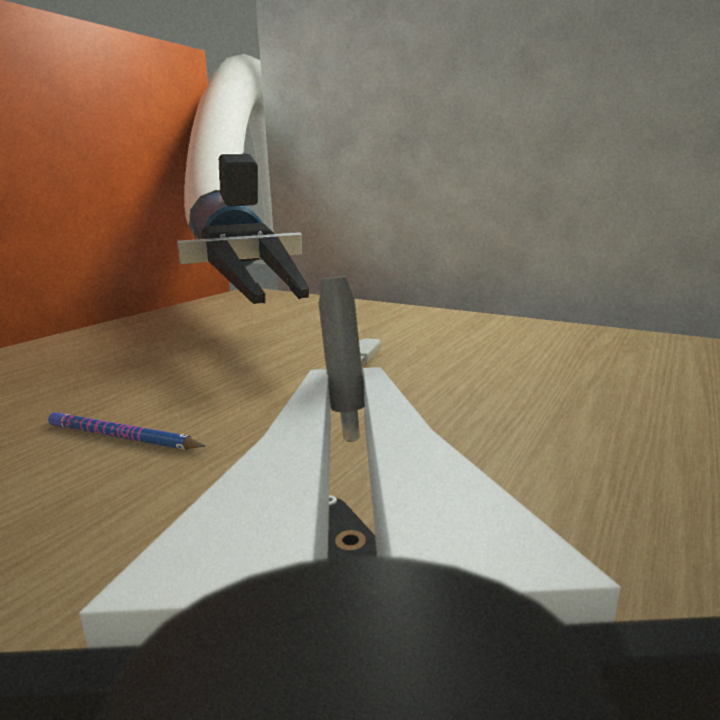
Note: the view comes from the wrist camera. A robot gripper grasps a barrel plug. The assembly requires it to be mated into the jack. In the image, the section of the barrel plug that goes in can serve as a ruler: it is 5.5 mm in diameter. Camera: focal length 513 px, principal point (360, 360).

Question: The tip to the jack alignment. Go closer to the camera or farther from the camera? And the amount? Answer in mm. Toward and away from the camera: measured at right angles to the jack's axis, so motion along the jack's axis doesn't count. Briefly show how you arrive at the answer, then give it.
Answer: Tip at (351, 439), jack at (350, 540)
Gap along the axis ≈ 39.7 mm
Pushed straight in, it lands at (355, 544)
Its miss has a component of 4.7 px closer to the camera
Scale that way ≈ 1.94 px/mm
Offset = 4.7 / 1.94 = 2.4 mm
Final answer: Farther, 2.4 mm
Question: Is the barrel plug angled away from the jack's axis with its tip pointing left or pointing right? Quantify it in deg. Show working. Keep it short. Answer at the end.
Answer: Tip at (351, 439)
50 mm back along its center line: (334, 279)
If it were straight, that would be at (346, 281)
The difference has a component of 12.7 px left
At about 3.48 px/mm, that's 12.7 / 3.48 = 3.6 mm
Its top leans asin(3.6 / 50) = 4° that way, so its tip points right
Final answer: Right, 4°
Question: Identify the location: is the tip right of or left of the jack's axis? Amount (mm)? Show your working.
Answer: Tip at (351, 439), jack at (350, 540)
Gap along the axis ≈ 39.7 mm
Pushed straight in, it lands at (355, 544)
Its miss has a component of 4.7 px right
Scale that way ≈ 2.93 px/mm
Offset = 4.7 / 2.93 = 1.6 mm
Final answer: Right, 1.6 mm
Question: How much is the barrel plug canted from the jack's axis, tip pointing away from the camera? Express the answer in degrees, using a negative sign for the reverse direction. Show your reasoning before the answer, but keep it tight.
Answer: Tip at (351, 439)
50 mm back along its center line: (334, 279)
If it were straight, that would be at (346, 281)
The difference has a component of 3.4 px farther from the camera
At about 0.62 px/mm, that's 3.4 / 0.62 = 5.5 mm
Its top leans asin(5.5 / 50) = 6° that way, so its tip points closer to the camera
Final answer: -6
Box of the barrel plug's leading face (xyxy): [345, 437, 358, 442]
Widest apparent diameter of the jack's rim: 17 px
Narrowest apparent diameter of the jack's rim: 11 px
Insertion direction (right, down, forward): [0.02, 0.95, 0.33]
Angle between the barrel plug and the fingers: 96°
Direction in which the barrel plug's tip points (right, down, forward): [0.10, 0.97, 0.22]
